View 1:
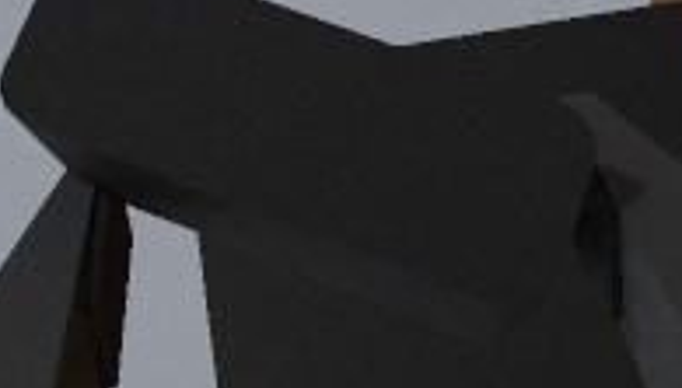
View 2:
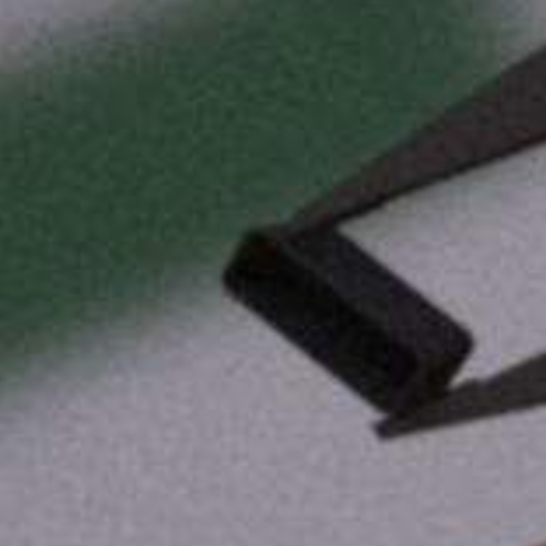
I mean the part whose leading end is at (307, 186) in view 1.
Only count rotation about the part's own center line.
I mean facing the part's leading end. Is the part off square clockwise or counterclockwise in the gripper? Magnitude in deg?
29° counterclockwise
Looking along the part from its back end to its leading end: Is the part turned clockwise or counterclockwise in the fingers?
clockwise
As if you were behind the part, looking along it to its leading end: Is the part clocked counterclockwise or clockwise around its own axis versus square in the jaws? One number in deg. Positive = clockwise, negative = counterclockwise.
29
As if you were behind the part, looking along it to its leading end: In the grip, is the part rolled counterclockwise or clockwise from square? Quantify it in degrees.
29° clockwise
